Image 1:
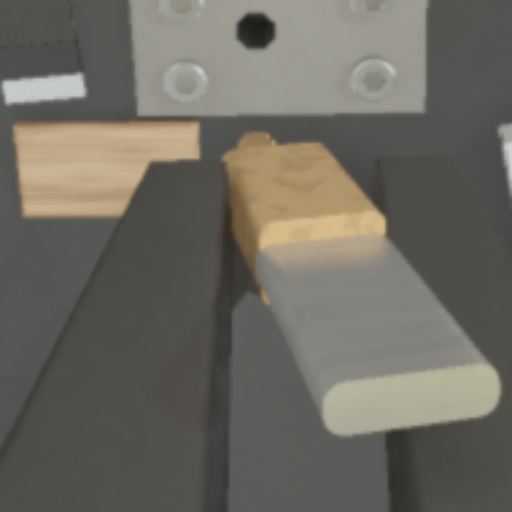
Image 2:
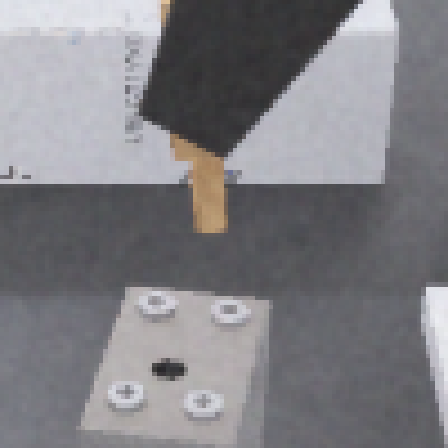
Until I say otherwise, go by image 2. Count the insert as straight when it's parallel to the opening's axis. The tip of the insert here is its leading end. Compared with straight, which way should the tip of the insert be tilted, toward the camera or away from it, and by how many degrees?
Away from the camera, 14°
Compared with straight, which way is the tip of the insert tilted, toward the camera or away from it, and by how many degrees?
Toward the camera, 14°
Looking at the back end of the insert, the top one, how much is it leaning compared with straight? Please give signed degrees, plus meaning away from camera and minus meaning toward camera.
+14°
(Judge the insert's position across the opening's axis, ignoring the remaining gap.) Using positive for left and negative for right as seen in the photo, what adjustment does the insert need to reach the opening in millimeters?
+4.2 mm
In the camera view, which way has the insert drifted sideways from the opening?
To the right
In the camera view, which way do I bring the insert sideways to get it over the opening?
To the left
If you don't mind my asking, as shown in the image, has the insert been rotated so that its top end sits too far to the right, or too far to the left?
Its top end sits 7° too far to the left.
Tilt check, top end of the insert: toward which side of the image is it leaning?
Left
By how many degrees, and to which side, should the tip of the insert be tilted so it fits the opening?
7° to the left
